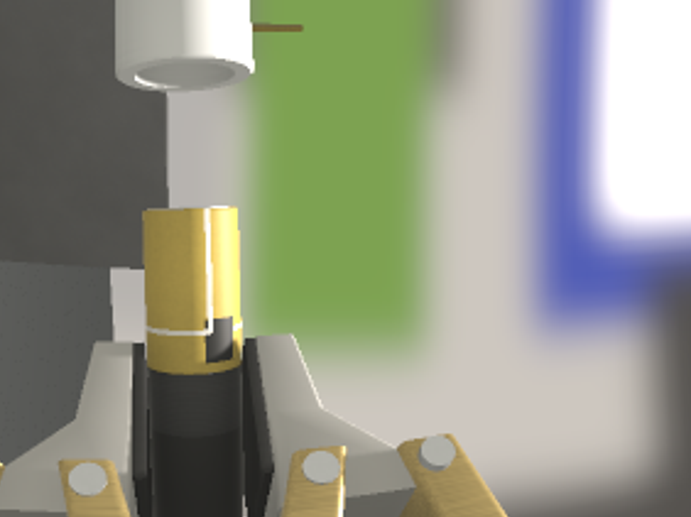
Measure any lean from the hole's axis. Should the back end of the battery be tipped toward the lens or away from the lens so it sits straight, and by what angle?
Toward the lens, 3°
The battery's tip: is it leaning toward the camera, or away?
toward
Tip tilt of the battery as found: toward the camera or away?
As found, the tip is tilted 3° toward the camera.
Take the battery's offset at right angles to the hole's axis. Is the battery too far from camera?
No
